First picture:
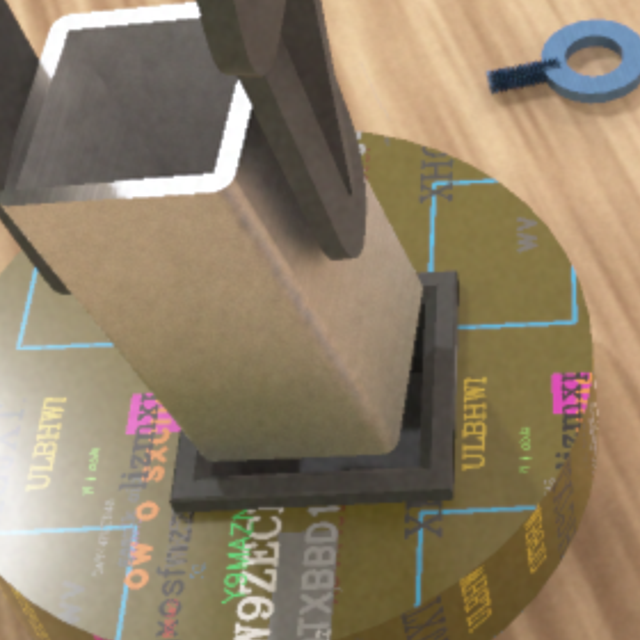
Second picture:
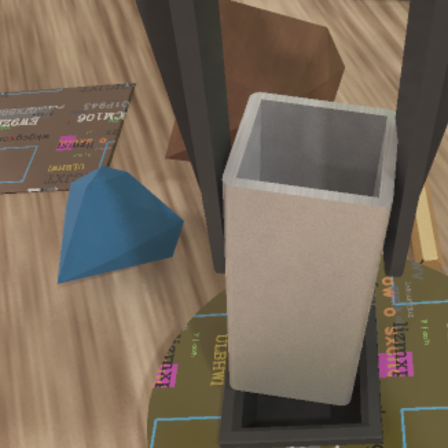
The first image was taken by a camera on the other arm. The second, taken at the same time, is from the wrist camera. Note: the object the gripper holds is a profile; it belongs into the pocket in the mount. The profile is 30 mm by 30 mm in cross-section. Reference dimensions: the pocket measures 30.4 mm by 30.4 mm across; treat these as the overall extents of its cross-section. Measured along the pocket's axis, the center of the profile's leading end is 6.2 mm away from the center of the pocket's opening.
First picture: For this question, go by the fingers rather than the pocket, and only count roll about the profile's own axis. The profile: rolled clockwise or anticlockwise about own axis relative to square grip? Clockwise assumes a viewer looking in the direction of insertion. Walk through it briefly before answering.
Across its bottom, its midline runs from (219, 372) to (410, 362)
Square in the fingers, that would run from (217, 382) to (411, 352)
So it's rolled about 7° clockwise
Answer: Clockwise
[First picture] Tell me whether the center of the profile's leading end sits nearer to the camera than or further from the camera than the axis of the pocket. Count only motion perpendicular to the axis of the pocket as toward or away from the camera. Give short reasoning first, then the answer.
The first picture: bottom at (313, 367), pocket at (320, 379)
The second picture: bottom at (297, 349), pocket at (300, 370)
Let g be the gap along the axis, d the offset away from the first picture's camera, and s the offset to the right in the first picture
s ≈ -0.4 mm
In the first picture it looks 1.9 mm out along the axis: 0.61 g + 0.79 d = 1.9
In the second picture it looks 5.4 mm out along the axis: 0.54 g - 0.84 d - 0.05 s = 5.4
Solving: g = 6.2 mm, d = -2.4 mm
Answer: Nearer
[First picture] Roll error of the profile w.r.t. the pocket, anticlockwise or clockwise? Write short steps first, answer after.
Across its bottom, its midline runs from (219, 372) to (410, 362)
Matched to the pocket, that would run from (217, 382) to (411, 352)
So it's rolled about 7° clockwise
Answer: Clockwise
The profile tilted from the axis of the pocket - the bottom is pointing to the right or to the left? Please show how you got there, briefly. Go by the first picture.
Bottom at (313, 367)
50 mm back along its center line: (178, 161)
If it were straight, that would be at (251, 132)
The difference has a component of 77.9 px to the left
At about 8.1 px/mm, that's 77.9 / 8.1 = 9.6 mm
Its top leans asin(9.6 / 50) = 11° that way, so its bottom points to the right
Answer: Right
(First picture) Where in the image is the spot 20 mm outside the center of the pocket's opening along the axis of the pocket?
(298, 296)
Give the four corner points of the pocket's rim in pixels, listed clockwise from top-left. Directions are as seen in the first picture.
(229, 304), (424, 295), (417, 459), (207, 469)
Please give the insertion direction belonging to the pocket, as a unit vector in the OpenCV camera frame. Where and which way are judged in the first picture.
[0.03, 0.65, 0.76]
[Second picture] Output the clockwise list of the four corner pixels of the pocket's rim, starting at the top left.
(247, 326), (357, 320), (360, 419), (239, 424)
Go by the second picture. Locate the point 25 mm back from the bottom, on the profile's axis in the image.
(303, 282)
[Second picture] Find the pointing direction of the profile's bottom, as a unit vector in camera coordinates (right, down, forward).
[-0.07, 0.63, 0.77]
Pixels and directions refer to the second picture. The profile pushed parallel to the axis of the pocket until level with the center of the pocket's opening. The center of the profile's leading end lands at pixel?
(300, 362)
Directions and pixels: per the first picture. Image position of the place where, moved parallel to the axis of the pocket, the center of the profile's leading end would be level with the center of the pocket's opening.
(320, 392)
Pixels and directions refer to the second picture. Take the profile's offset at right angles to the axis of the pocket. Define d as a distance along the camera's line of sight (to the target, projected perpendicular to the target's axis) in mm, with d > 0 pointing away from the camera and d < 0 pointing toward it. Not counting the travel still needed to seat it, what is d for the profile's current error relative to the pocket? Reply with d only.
2.4
